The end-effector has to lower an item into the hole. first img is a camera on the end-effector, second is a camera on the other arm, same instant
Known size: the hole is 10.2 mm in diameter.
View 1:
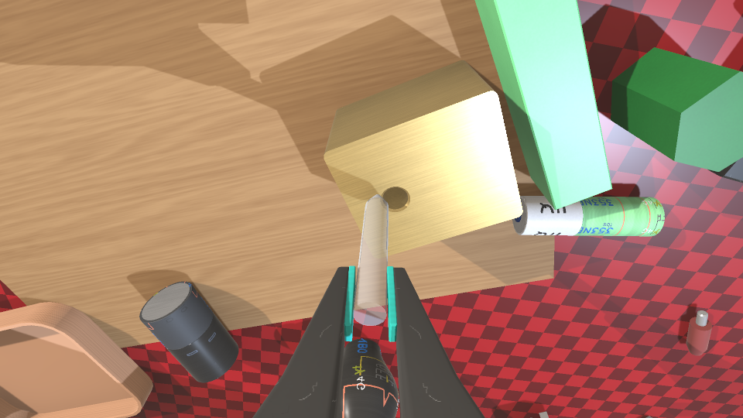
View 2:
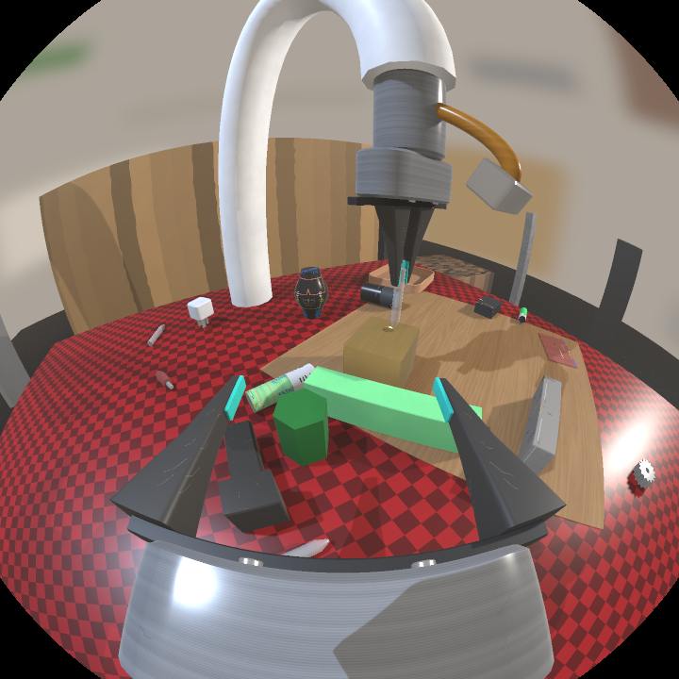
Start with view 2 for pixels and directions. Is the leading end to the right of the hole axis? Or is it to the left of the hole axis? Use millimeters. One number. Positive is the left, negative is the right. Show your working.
Leading end at (393,327), hole at (388,329)
Gap along the axis ≈ 0.2 mm
Pushed straight in, it lands at (393,327)
Its miss has a component of 5.5 px to the right
Scale that way ≈ 1.0 px/mm
Offset = 5.5 / 1.0 = 5.5 mm
Answer: -5.5

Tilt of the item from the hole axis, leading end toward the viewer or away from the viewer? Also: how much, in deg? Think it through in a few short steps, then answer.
If it were straight, the item would be seen about 62° from end-on
It's seen about 63° from end-on
Its back end leans 63 - 62 = 1° away from the viewer, so its leading end points toward the viewer
Answer: Toward, 1°

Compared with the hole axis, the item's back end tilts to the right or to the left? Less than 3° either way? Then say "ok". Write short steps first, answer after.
Leading end at (393,327)
30 mm back along its center line: (397,299)
If it were straight, that would be at (396,299)
The difference has a component of 0.8 px to the right
At about 1.05 px/mm, that's 0.8 / 1.05 = 0.8 mm
Its back end leans asin(0.8 / 30) = 2° that way, so its leading end points to the left
Answer: ok

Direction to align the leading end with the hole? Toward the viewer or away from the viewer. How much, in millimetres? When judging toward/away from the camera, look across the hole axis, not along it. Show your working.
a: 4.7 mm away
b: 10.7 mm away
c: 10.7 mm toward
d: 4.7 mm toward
View 2: leading end at (393,327), hole at (388,329)
View 1: leading end at (377,196), hole at (395,199)
Let g be the gap along the axis, d the offset away from view 2's camera, and s the offset to the right in view 2
s ≈ 5.5 mm
In view 2 it looks 2.4 mm out along the axis: 0.88 g + 0.48 d - 0.01 s = 2.4
In view 1 it looks -6.9 mm across the axis (right is positive): -0.85 d - 0.53 s = -6.9
Solving: g = 0.2 mm, d = 4.7 mm
Answer: d

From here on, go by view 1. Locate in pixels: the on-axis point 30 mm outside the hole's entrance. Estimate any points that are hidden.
(399,246)

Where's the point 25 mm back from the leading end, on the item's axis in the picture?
(375,234)

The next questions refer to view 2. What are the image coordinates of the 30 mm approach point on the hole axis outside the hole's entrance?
(390,301)

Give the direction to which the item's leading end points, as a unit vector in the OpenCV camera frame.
[-0.03, 0.86, 0.50]

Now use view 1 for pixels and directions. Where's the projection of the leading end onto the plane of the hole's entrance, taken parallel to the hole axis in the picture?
(377,196)
